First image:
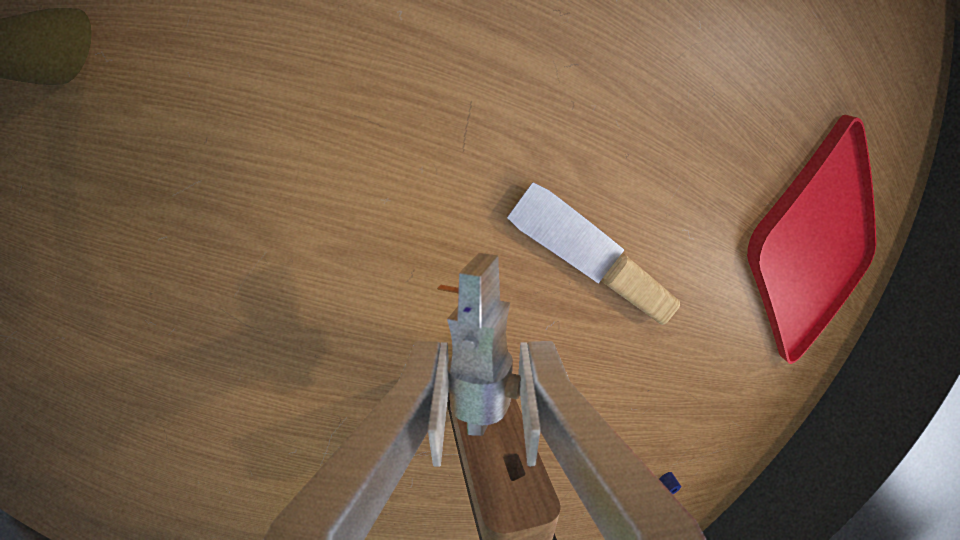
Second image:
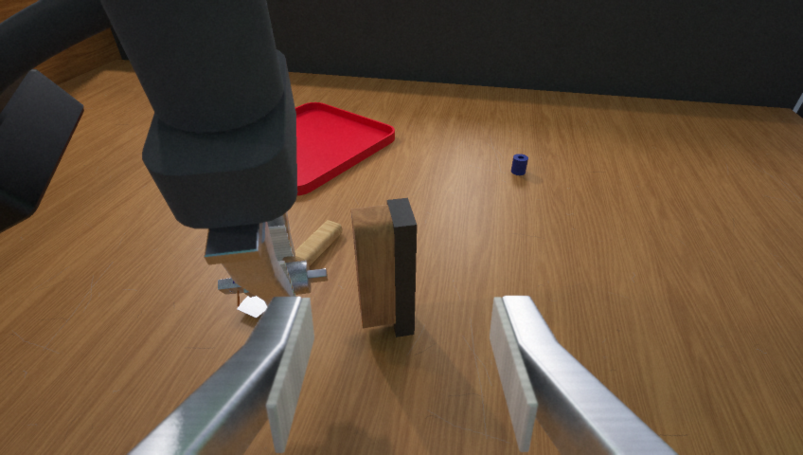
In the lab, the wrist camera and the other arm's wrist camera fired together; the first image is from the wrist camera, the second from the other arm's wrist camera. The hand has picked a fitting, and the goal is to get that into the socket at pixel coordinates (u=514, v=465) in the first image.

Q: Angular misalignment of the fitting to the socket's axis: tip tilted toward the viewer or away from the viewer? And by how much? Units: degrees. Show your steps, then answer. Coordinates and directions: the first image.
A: Tip at (480, 424)
50 mm back along its center line: (479, 302)
If it were straight, that would be at (477, 303)
The difference has a component of 1.1 px away from the viewer
At about 1.82 px/mm, that's 1.1 / 1.82 = 0.6 mm
Its rear end leans asin(0.6 / 50) = 1° that way, so its tip points toward the viewer
Answer: Toward, 1 degree
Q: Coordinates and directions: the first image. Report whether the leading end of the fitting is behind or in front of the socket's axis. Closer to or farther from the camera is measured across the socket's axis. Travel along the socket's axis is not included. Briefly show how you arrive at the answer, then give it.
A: The first image: tip at (480, 424), socket at (514, 465)
The second image: tip at (326, 274), socket at (355, 249)
Let g be the gap along the axis, d the offset away from the first image's camera, and s the offset to the right in the first image
s ≈ -12.3 mm
In the first image it looks 14.1 mm out along the axis: 0.59 g + 0.81 d + 0.05 s = 14.1
In the second image it looks 18.7 mm out along the axis: 1.0 g + 0.02 d + 0.02 s = 18.7
Solving: g = 18.9 mm, d = 4.4 mm
Answer: Behind
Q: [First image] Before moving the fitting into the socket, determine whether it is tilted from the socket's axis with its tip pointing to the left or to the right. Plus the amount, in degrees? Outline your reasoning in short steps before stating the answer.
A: Tip at (480, 424)
50 mm back along its center line: (479, 302)
If it were straight, that would be at (477, 303)
The difference has a component of 2.6 px to the right
At about 3.56 px/mm, that's 2.6 / 3.56 = 0.7 mm
Its rear end leans asin(0.7 / 50) = 1° that way, so its tip points to the left
Answer: Left, 1 degree
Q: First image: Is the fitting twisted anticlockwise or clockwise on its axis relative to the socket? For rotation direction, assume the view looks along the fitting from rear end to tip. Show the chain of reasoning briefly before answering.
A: Across its tip, its midline runs from (474, 422) to (487, 426)
Matched to the socket, that would run from (473, 425) to (487, 423)
So it's rolled about 33° clockwise
Answer: Clockwise
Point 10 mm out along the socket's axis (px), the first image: (515, 449)
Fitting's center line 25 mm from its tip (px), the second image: (285, 279)
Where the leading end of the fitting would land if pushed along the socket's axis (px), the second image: (357, 270)
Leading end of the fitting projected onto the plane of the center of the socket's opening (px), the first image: (481, 455)
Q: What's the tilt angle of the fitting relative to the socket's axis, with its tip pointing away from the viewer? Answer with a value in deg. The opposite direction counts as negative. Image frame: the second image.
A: -1
